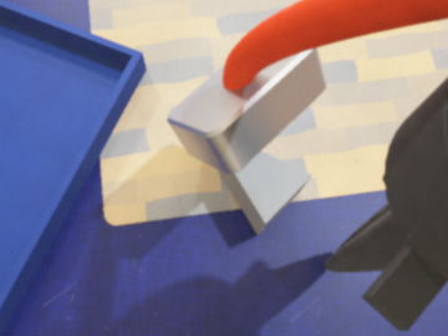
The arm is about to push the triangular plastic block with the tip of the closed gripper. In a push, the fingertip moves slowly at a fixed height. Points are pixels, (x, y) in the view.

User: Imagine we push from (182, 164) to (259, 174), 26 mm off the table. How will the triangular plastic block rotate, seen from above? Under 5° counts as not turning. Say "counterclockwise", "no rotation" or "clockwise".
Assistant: clockwise
